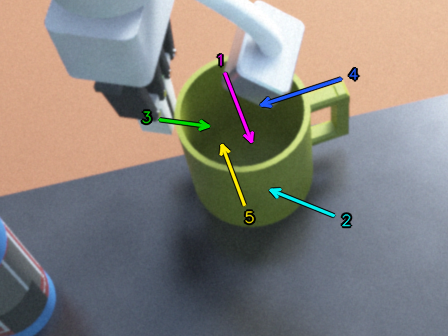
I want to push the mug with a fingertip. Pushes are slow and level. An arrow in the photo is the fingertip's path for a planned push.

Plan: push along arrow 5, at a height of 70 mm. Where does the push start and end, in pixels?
From [244, 204] to [222, 145]

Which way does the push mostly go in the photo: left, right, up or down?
up

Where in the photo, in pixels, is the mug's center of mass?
[257, 145]

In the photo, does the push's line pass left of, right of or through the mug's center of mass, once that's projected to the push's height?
Left of it

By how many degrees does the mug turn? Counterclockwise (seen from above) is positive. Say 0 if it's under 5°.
-25
